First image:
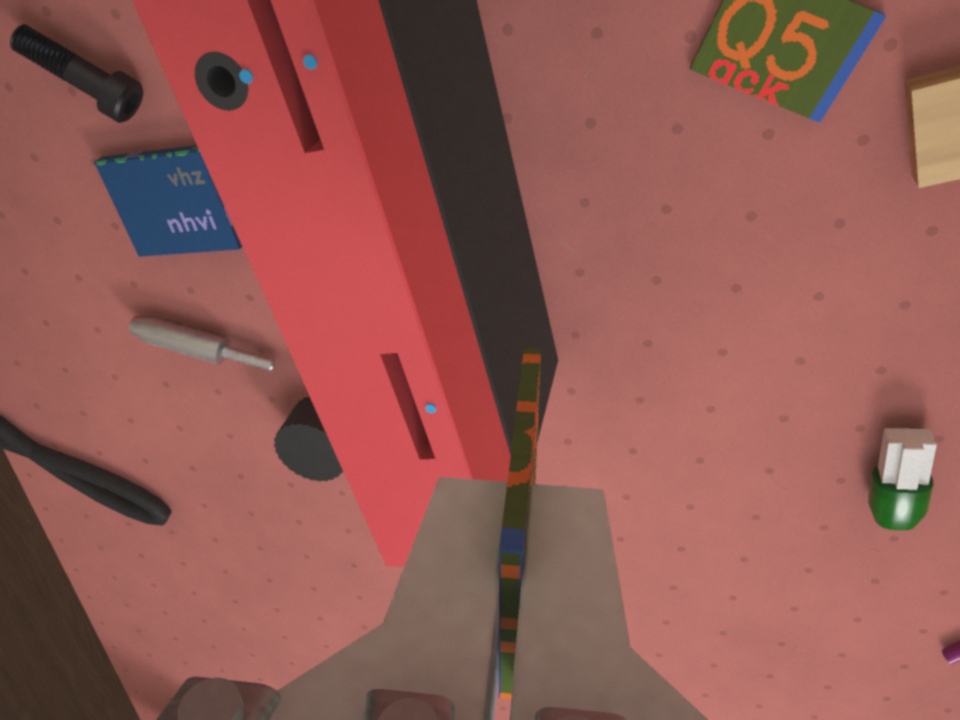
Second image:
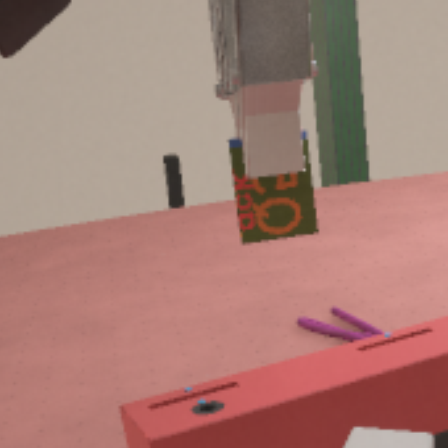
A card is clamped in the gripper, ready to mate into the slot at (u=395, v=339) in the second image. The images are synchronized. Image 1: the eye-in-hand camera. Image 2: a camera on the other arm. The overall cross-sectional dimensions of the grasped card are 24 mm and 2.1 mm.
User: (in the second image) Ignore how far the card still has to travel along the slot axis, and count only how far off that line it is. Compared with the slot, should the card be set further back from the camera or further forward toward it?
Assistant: Further forward
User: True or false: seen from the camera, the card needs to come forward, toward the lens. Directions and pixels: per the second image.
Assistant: True
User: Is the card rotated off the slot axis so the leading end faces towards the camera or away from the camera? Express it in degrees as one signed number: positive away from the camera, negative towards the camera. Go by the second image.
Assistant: -6.2
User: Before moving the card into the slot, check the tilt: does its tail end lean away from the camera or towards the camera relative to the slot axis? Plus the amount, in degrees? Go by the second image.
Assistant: away, 6.2 degrees
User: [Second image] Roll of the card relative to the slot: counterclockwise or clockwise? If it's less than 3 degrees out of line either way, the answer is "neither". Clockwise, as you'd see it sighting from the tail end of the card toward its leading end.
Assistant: clockwise
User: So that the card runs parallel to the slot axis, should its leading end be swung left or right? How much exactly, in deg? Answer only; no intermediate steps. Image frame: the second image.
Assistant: left, 1.4 degrees
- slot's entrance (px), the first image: (409, 408)
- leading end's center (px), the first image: (530, 422)
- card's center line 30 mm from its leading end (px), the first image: (510, 615)
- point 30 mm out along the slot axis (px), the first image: (351, 527)
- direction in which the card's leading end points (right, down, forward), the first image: [0.12, -0.58, 0.81]
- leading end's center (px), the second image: (280, 238)
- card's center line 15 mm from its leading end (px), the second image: (274, 189)
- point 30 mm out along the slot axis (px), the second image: (387, 239)
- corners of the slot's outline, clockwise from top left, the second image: (355, 348), (428, 328), (434, 330), (361, 351)
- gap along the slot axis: 29 mm
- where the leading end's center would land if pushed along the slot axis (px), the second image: (290, 328)
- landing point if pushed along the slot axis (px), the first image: (561, 307)
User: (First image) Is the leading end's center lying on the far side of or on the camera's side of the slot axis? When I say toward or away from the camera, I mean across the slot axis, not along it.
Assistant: camera's side
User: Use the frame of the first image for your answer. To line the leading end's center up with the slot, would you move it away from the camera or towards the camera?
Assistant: away
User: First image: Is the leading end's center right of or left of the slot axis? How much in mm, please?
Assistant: right, 18 mm
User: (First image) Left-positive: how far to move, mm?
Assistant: 18 mm
